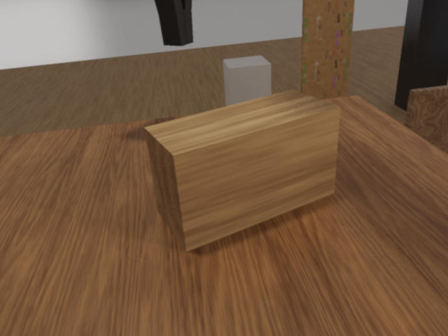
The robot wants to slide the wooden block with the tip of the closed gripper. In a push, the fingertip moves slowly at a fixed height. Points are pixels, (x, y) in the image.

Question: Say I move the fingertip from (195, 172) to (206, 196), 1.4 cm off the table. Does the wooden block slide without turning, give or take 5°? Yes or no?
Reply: No
